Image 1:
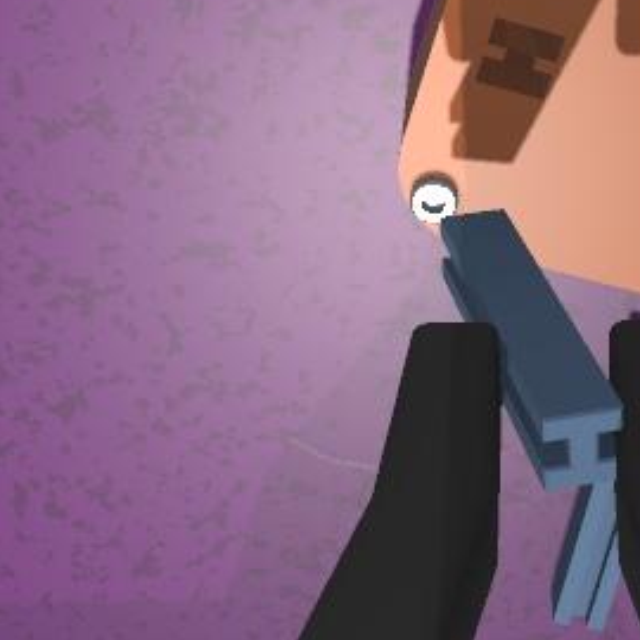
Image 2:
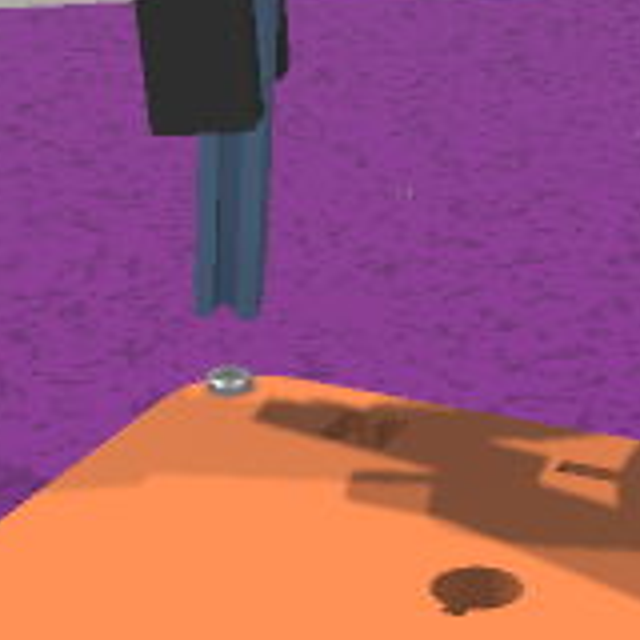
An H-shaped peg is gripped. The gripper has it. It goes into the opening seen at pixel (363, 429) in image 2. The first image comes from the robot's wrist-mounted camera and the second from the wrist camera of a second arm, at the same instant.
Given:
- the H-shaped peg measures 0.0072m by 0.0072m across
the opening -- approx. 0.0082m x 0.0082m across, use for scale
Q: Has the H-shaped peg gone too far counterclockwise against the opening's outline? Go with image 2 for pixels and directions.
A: Yes
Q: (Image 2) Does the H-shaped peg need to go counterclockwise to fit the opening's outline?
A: No
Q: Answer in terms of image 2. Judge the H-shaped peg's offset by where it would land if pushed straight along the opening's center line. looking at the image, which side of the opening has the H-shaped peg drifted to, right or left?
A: left
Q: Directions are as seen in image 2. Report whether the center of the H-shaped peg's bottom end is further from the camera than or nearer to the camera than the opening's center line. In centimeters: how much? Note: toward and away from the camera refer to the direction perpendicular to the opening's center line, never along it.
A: further, 0.82 cm
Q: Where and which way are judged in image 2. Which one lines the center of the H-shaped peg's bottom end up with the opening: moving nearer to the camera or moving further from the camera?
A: nearer
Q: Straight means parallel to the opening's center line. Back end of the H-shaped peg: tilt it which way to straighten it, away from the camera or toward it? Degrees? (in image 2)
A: Away from the camera, 14°
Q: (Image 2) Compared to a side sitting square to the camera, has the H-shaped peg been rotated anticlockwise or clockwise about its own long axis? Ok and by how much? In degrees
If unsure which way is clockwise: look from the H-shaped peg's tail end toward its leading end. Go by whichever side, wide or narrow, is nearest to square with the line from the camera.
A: Hard to tell from this view: probably between 22° clockwise and 8° anticlockwise. I'd look again from closer, or from another side.
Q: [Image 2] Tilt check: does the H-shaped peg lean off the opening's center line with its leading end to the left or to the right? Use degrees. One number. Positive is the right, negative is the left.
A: -3
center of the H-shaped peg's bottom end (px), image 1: (472, 241)
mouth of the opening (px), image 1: (520, 59)
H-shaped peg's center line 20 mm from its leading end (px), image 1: (516, 322)
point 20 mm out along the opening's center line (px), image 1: (522, 139)
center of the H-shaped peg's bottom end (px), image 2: (229, 301)
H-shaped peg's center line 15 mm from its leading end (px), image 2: (233, 191)
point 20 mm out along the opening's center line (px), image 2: (362, 264)
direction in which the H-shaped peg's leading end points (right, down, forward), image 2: [-0.01, 0.75, 0.66]
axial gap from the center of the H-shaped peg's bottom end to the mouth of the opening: 1.28 cm
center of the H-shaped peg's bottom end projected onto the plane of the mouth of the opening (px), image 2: (233, 403)
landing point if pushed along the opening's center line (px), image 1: (474, 186)
